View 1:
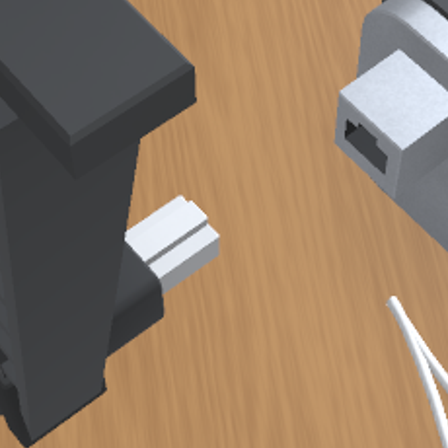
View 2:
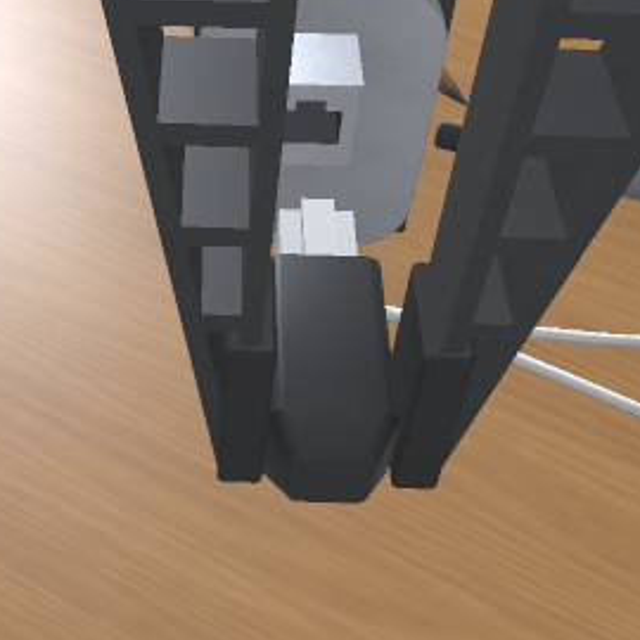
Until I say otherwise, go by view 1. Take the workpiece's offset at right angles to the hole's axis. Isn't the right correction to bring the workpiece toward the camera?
No

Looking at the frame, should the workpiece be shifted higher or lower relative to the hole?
Lower
